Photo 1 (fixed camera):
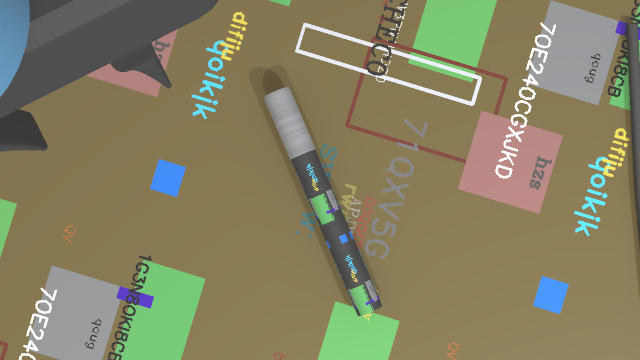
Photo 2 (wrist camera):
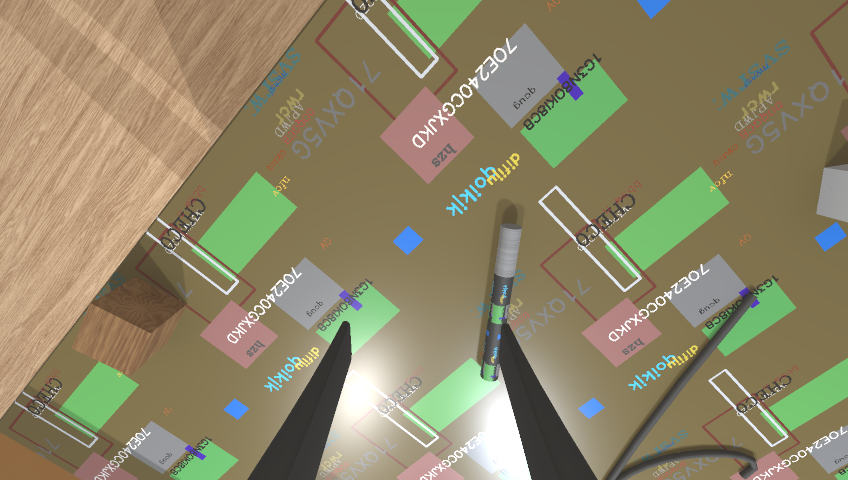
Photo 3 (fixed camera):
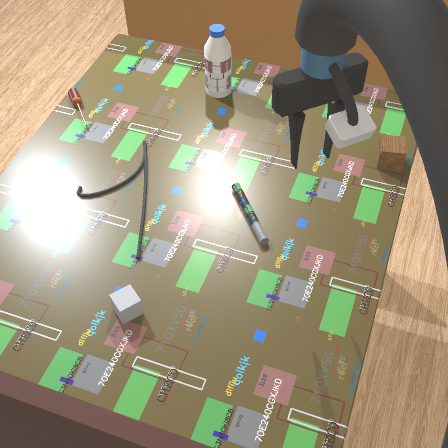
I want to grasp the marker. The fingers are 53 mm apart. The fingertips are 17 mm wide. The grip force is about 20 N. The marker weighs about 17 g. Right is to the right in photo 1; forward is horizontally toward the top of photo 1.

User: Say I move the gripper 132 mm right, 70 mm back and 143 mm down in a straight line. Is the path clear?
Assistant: Yes.
